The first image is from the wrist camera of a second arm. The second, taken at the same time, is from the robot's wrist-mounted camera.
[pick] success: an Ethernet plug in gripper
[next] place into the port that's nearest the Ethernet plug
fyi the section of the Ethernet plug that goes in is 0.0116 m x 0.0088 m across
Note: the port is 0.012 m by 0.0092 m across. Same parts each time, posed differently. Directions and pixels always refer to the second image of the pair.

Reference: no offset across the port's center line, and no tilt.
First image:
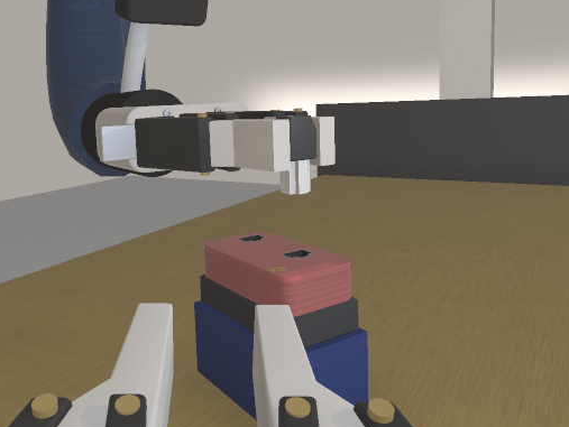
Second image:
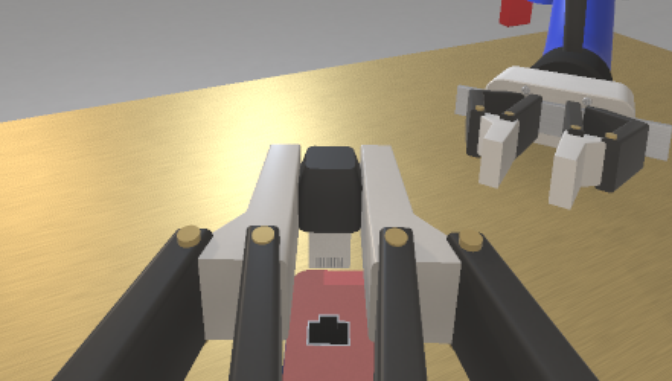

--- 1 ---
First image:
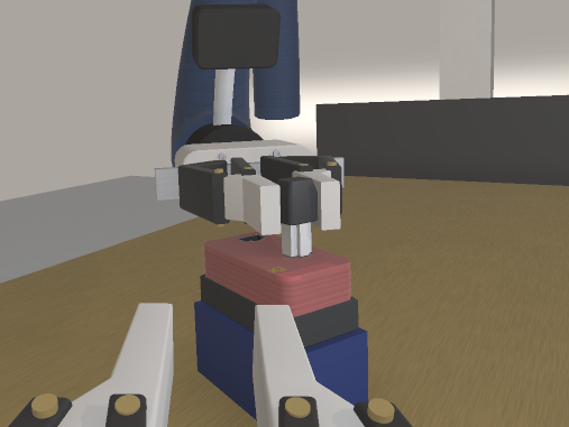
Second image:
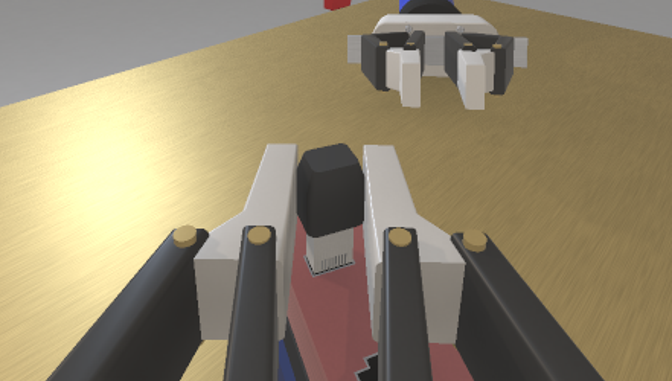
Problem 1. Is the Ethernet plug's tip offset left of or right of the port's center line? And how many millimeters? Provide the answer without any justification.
0.0 mm

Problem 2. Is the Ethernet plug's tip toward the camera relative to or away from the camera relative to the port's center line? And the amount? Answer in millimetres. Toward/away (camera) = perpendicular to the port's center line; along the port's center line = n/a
0.0 mm

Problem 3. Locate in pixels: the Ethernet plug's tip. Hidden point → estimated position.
(329, 259)

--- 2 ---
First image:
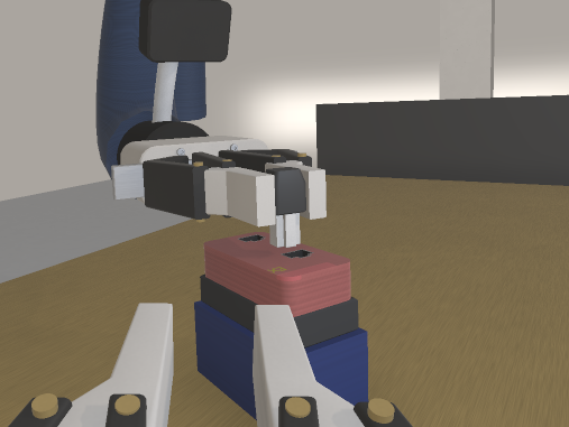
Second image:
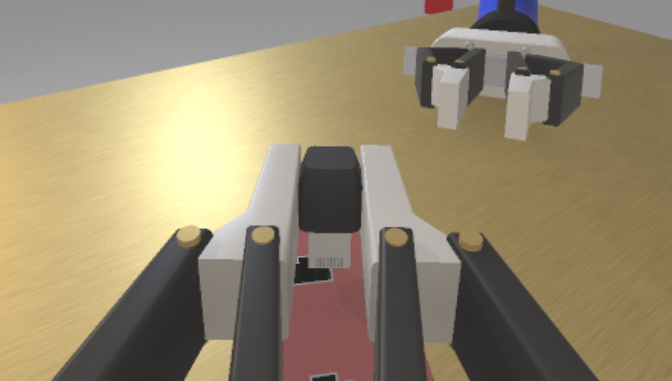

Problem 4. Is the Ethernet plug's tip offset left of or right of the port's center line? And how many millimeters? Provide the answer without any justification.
right, 5.7 mm

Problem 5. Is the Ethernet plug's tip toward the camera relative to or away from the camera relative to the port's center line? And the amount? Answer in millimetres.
toward, 0.5 mm

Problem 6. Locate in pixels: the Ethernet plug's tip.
(329, 259)

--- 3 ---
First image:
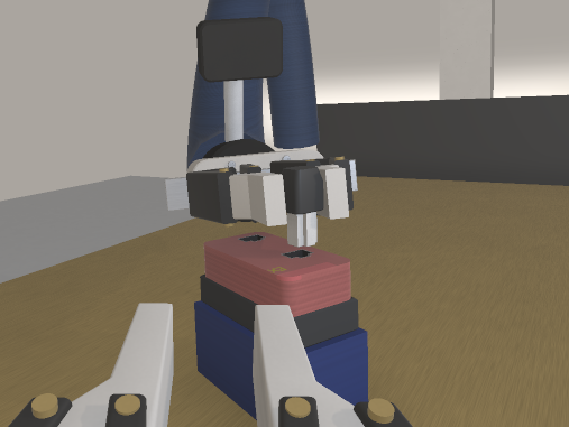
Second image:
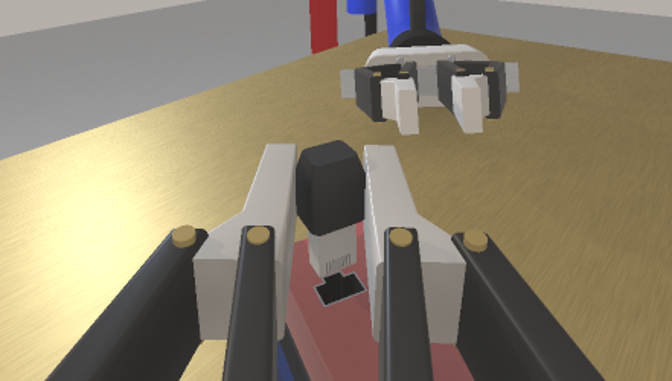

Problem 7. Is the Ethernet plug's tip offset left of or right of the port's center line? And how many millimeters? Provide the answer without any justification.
left, 1.7 mm

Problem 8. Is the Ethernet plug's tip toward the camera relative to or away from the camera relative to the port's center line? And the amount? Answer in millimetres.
away, 3.3 mm

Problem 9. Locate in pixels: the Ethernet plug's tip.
(333, 263)

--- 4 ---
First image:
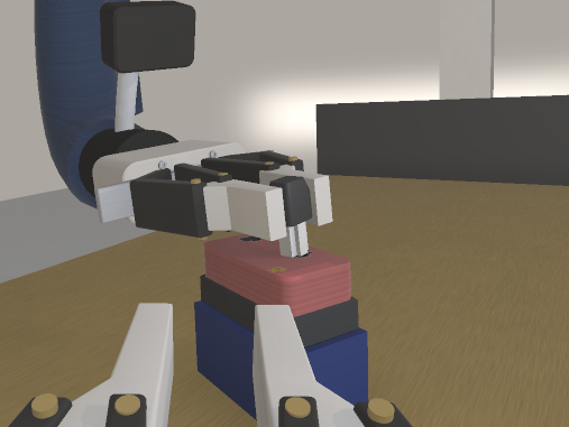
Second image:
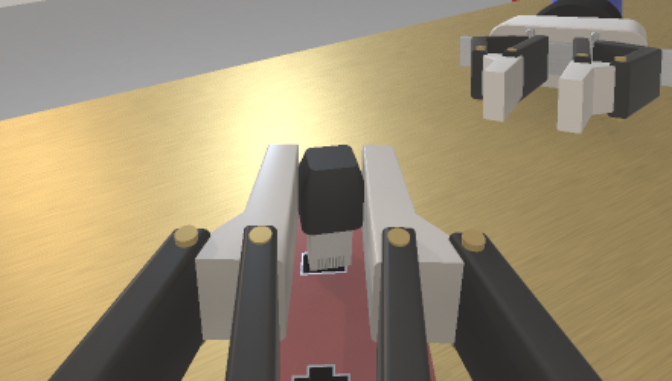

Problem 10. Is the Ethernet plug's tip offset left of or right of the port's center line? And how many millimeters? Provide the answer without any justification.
right, 1.5 mm

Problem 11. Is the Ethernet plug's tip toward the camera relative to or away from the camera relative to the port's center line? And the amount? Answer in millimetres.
0.0 mm

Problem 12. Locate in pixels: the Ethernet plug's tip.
(328, 259)

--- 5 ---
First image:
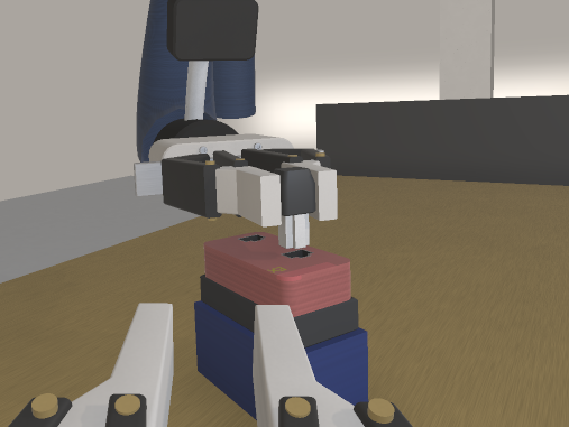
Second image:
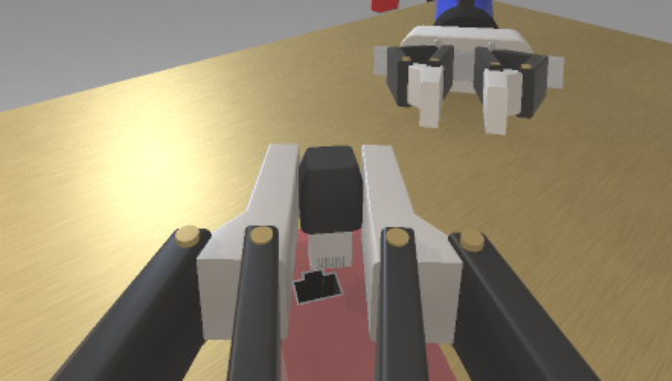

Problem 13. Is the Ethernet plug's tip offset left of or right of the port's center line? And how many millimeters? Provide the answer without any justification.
right, 3.4 mm

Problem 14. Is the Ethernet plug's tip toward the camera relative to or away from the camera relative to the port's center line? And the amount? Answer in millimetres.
away, 4.6 mm

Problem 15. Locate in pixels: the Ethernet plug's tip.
(329, 259)
